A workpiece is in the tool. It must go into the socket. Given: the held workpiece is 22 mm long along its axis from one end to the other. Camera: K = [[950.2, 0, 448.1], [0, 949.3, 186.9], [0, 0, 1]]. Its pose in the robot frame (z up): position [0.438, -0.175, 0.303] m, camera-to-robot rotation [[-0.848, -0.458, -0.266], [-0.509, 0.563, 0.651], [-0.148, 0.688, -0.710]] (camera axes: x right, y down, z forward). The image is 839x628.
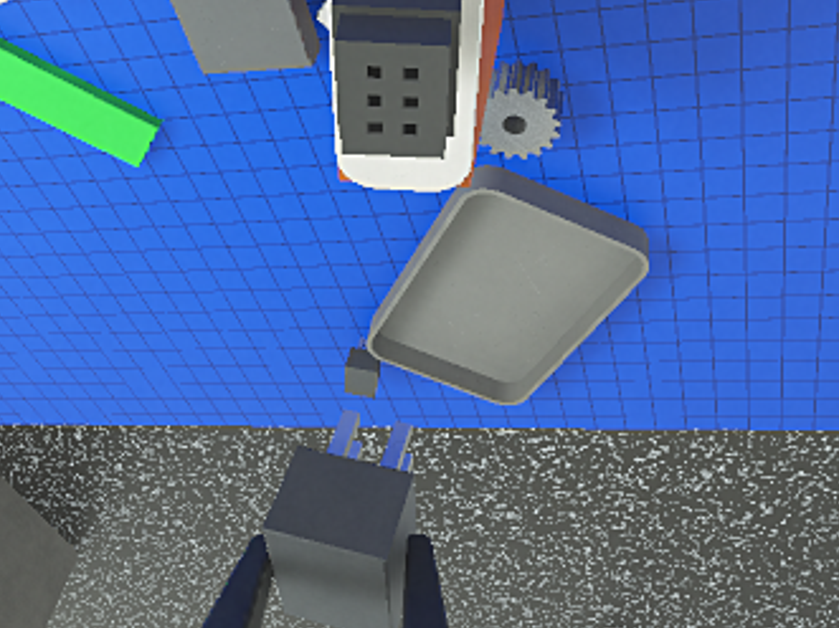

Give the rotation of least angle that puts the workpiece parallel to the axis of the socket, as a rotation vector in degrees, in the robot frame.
[5, -12, 0]
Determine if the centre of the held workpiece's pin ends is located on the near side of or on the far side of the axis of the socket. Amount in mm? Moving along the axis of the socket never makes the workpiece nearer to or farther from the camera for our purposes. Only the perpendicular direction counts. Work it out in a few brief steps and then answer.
Leading end at [380, 451], socket at [392, 103]
Gap along the axis ≈ 88.9 mm
Pushed straight in, it lands at [414, 90]
Its miss has a component of 15.1 px to the near side
Scale that way ≈ 3.5 px/mm
Offset = 15.1 / 3.5 = 4.3 mm
Answer: 4.3 mm to the near side
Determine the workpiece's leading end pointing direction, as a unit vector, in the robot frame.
[-0.11, -0.03, -0.99]
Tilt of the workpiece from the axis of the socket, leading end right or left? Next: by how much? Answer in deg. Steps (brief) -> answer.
Leading end at [380, 451]
20 mm back along its center line: [336, 573]
If it were straight, that would be at [368, 580]
The difference has a component of 32.2 px left
At about 7.22 px/mm, that's 32.2 / 7.22 = 4.5 mm
Its tail end leans asin(4.5 / 20) = 13° that way, so its leading end points right
Answer: 13 deg right
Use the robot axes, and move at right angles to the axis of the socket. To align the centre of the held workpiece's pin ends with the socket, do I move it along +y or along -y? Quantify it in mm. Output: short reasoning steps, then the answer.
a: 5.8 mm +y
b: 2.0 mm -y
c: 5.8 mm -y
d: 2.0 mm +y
Move right ≈ -4.5 mm, along [-0.91, -0.41, -0.11]
Move to the far side ≈ 4.3 mm, along [-0.41, 0.91, 0.01]
y: -4.5 × -0.41 + 4.3 × 0.91 = 5.8 mm
Answer: a
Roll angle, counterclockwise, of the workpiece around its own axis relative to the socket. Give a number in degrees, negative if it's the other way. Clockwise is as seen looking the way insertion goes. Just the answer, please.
2
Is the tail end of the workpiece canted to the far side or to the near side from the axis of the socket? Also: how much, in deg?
1 deg to the near side
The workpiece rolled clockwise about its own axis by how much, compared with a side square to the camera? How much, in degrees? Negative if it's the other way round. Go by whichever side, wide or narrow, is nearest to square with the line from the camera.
-13
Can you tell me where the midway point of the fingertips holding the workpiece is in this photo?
[342, 545]
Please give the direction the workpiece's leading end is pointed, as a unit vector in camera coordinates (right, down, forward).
[0.25, -0.65, 0.72]
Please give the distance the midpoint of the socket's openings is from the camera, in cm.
21.4 cm
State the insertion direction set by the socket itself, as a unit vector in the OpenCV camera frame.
[0.03, -0.70, 0.71]
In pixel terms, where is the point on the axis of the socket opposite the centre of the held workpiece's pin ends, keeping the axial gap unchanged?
[349, 462]
